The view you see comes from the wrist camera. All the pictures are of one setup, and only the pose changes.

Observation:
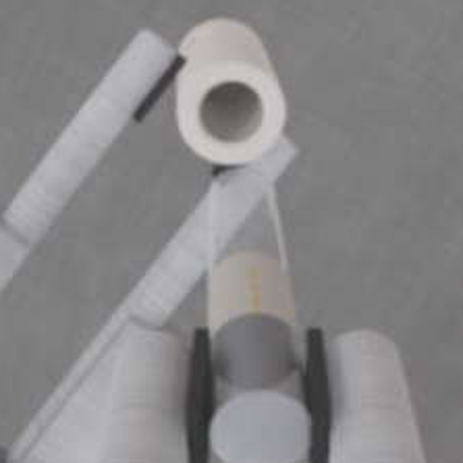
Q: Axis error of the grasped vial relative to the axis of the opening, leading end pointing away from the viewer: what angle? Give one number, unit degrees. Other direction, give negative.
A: -1.6

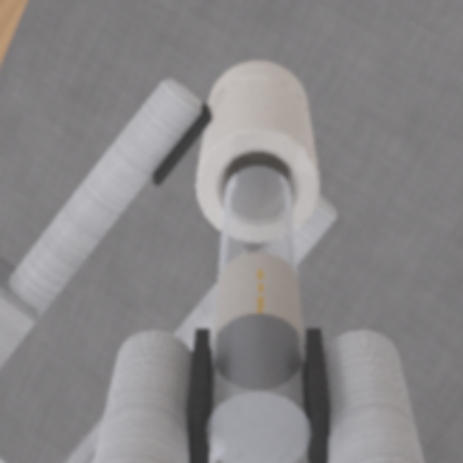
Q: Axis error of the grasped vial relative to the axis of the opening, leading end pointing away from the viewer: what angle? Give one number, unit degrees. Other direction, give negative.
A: 0.0

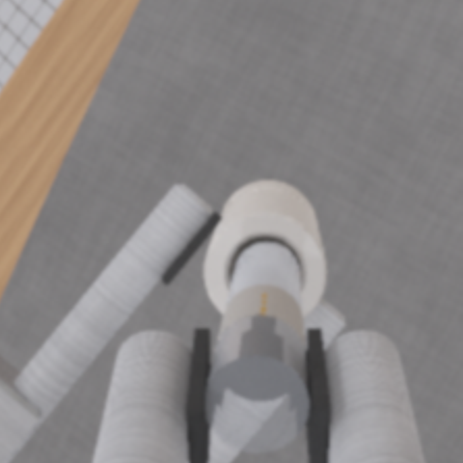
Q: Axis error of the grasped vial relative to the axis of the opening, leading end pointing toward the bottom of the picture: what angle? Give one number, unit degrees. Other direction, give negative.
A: 0.2

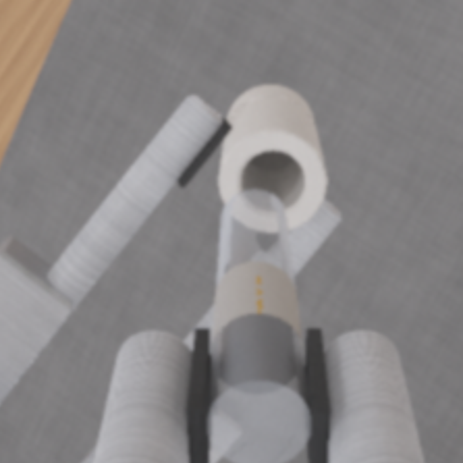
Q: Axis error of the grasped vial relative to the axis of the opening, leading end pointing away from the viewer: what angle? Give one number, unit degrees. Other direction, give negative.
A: -0.4

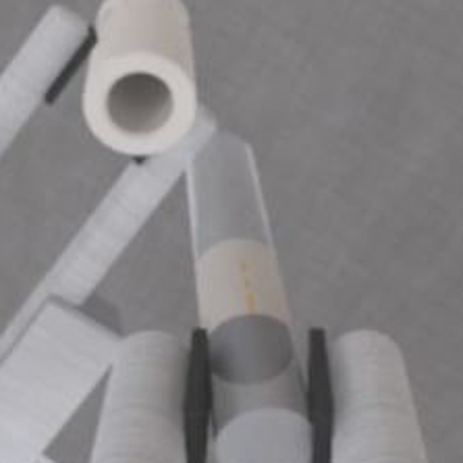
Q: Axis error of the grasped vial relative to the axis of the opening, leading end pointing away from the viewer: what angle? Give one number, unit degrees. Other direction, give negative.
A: -1.1
